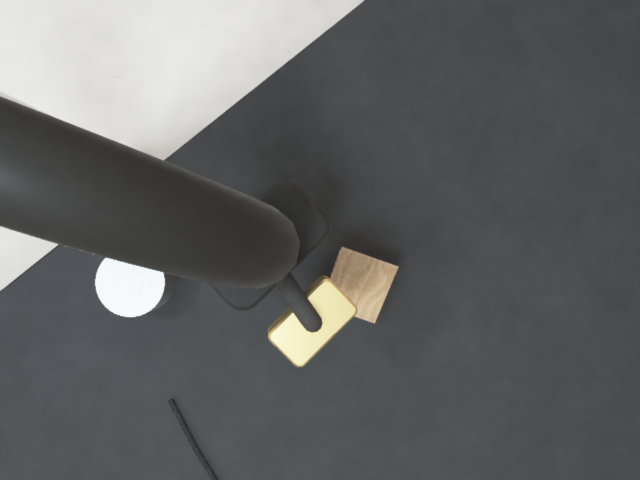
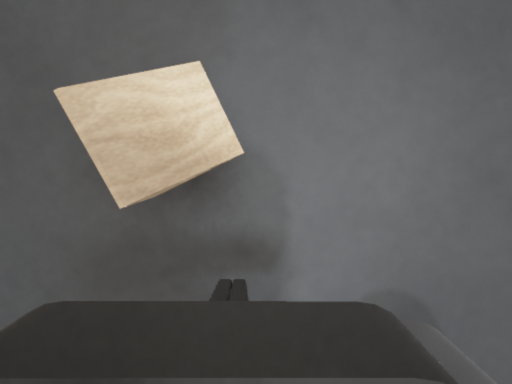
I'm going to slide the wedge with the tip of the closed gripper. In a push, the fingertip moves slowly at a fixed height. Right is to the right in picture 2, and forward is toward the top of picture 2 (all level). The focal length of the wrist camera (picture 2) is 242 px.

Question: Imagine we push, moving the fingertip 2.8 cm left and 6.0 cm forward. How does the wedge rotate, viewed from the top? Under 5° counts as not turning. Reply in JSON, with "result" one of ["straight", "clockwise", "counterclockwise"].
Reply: {"result": "straight"}

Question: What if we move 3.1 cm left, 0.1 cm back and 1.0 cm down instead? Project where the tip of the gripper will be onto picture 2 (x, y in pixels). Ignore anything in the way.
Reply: (175, 283)
